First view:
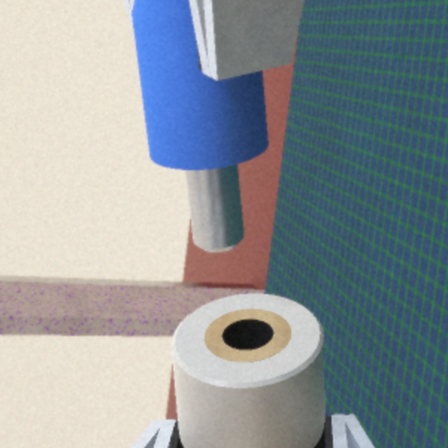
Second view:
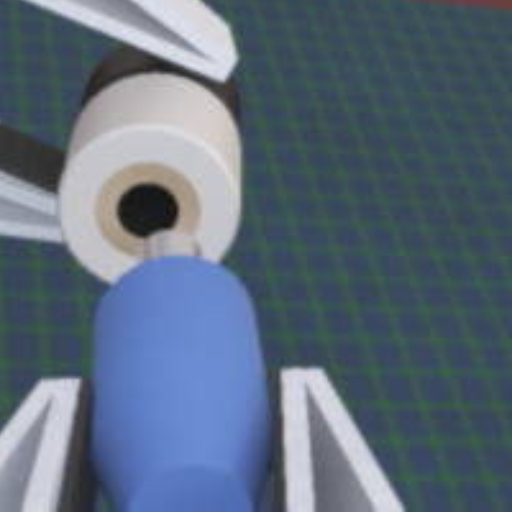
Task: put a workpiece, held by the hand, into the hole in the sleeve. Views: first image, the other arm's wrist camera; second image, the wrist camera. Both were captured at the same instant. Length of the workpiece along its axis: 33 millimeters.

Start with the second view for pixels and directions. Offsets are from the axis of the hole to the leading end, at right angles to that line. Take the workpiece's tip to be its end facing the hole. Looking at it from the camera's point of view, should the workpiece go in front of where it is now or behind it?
behind

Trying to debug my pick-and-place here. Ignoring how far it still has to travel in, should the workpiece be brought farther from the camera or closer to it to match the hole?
Farther

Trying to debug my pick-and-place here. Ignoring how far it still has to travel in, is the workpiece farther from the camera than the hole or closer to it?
Closer

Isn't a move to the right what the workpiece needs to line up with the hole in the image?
No

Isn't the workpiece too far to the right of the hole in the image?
Yes

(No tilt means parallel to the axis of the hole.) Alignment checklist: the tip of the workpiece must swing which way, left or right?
right

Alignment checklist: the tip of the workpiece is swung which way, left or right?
left

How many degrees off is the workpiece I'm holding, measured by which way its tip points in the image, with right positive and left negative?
-5°
